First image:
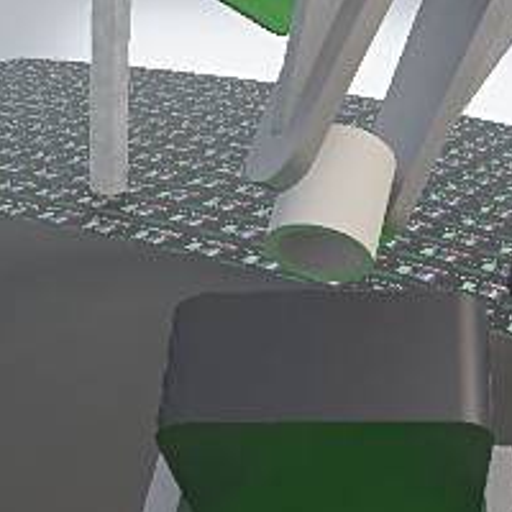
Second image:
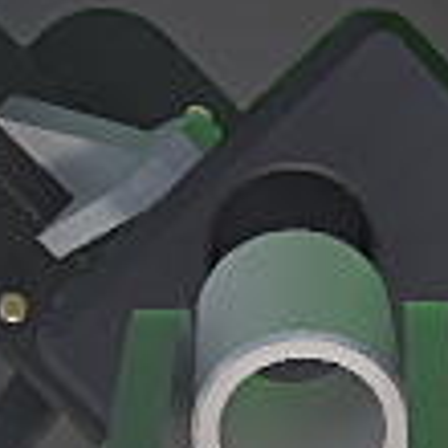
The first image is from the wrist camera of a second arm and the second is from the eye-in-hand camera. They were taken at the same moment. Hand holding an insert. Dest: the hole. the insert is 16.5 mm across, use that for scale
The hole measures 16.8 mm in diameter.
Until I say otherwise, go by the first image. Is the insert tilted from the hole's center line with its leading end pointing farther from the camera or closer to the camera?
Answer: Farther
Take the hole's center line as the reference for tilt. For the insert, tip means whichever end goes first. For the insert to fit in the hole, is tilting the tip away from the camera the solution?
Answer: No
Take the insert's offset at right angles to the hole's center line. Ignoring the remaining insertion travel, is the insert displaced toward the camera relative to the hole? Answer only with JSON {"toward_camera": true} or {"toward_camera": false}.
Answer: {"toward_camera": true}
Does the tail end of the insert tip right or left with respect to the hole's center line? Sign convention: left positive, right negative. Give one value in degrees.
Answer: -8.7
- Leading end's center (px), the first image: (318, 254)
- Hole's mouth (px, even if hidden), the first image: (306, 406)
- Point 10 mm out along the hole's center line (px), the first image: (310, 345)
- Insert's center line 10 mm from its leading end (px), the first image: (332, 199)
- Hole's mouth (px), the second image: (292, 250)
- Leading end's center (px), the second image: (293, 318)
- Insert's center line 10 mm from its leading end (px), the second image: (297, 375)
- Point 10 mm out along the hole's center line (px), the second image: (296, 268)
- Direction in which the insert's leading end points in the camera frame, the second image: [-0.10, -0.53, 0.84]
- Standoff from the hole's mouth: 25.3 mm
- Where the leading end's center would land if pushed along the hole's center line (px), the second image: (284, 264)
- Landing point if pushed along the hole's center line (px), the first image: (309, 400)
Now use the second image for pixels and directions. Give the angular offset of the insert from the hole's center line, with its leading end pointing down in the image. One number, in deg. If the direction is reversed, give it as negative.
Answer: -14.0
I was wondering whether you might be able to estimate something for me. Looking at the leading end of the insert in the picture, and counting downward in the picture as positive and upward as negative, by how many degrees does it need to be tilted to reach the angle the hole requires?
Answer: +14.0°
